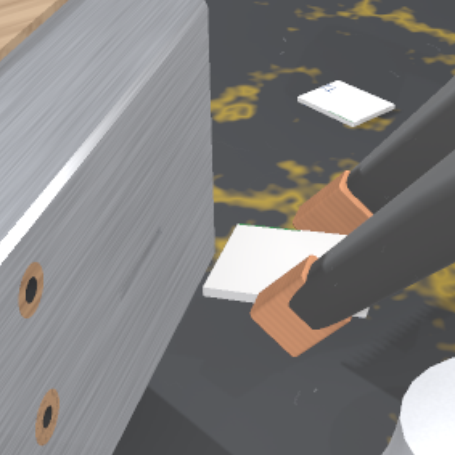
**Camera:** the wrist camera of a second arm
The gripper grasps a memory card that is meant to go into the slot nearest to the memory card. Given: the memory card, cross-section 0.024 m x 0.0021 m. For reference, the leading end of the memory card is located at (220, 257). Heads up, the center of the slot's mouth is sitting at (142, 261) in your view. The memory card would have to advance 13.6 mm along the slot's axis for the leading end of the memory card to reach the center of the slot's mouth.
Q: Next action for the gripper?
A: Tilt the memory card's back end 3 deg farther from the camera, pivoting on its leading end. Shift the memory card 3 mm down in the image and 10 mm closer to the camera. Then guide it straight in.
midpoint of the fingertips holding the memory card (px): (297, 277)
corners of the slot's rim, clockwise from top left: (161, 223), (162, 233), (120, 302), (119, 291)
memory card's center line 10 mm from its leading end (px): (267, 263)
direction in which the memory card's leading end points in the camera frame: [-0.93, -0.07, 0.36]
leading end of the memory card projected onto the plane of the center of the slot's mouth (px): (158, 248)
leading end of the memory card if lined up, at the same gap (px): (207, 271)
